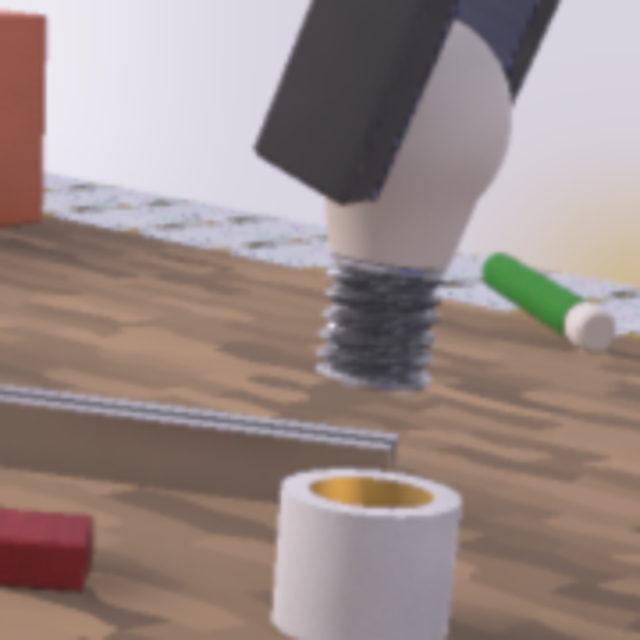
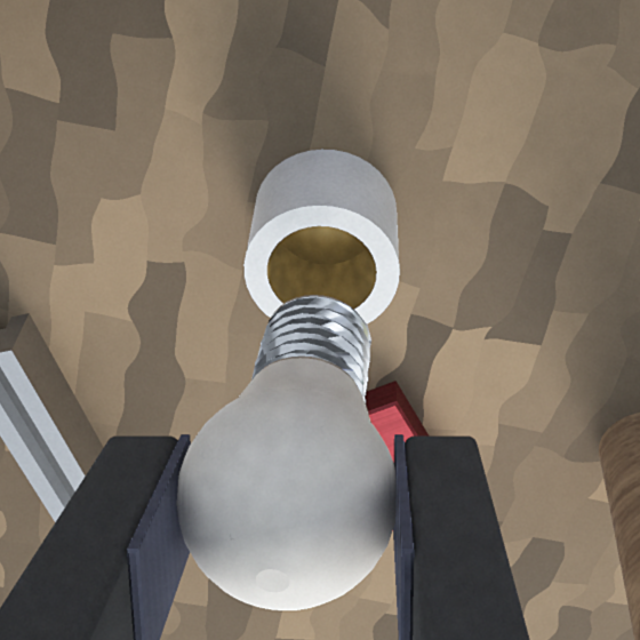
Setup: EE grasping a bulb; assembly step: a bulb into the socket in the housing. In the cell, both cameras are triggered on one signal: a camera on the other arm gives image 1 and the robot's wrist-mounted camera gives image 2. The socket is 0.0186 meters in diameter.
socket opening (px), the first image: (371, 492)
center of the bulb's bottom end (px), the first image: (371, 381)
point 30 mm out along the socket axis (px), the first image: (391, 279)
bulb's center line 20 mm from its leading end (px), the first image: (392, 235)
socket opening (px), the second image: (321, 273)
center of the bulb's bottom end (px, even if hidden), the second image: (318, 337)
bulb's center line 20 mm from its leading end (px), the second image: (302, 419)
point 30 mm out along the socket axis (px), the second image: (313, 388)
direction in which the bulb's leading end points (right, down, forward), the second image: [0.07, -0.57, 0.82]
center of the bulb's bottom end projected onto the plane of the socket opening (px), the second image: (321, 281)
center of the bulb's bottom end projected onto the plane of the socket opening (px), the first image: (362, 490)

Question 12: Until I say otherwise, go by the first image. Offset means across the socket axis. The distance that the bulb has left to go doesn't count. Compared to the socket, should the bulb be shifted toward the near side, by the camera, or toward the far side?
Toward the near side, 0.6 mm.

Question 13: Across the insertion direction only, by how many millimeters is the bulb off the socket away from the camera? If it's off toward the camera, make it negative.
+0.6 mm

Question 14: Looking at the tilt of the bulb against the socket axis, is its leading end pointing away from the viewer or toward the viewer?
toward

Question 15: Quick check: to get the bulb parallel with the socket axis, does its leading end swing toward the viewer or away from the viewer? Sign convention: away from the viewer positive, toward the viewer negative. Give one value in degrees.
3

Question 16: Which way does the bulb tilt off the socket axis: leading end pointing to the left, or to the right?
left

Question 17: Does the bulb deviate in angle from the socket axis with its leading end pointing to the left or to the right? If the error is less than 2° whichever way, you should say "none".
left

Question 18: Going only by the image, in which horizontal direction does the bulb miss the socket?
Leftward

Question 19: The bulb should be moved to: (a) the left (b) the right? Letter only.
b
